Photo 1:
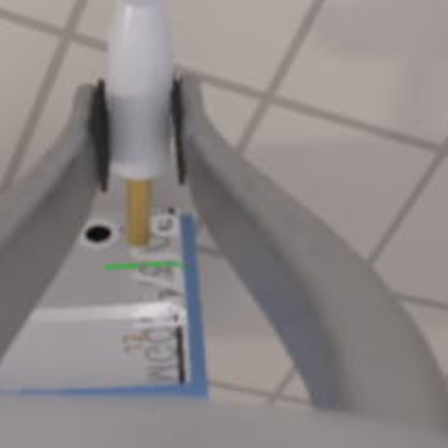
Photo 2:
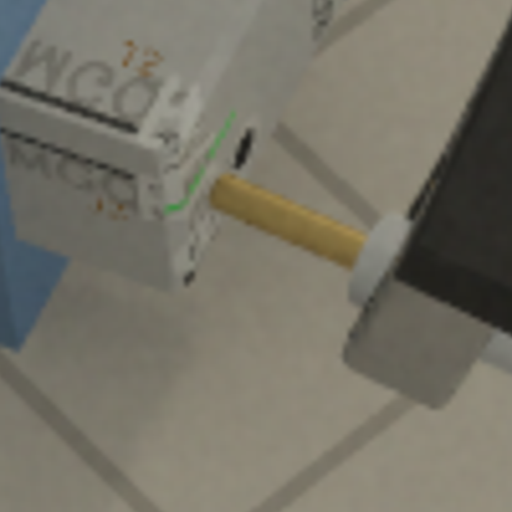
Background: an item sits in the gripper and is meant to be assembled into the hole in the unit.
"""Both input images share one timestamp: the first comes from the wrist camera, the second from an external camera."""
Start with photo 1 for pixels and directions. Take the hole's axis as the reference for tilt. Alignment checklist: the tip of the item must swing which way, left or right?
right
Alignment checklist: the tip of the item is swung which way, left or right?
left
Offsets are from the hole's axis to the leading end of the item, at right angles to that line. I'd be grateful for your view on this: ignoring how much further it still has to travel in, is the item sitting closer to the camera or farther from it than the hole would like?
closer
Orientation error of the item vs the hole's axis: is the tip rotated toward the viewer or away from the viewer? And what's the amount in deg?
1° toward
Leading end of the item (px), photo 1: [138, 242]
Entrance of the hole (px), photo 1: [98, 233]
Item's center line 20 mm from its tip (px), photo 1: [139, 150]
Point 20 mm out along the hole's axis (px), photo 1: [87, 144]
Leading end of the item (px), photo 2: [215, 188]
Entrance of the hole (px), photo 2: [243, 150]
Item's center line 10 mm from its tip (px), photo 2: [301, 226]
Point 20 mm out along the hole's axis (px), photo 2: [422, 213]
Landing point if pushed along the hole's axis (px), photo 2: [212, 187]
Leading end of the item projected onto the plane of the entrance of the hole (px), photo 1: [138, 243]
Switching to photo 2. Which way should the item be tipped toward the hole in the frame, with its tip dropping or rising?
dropping
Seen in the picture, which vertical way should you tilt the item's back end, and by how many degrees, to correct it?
Up, 4°
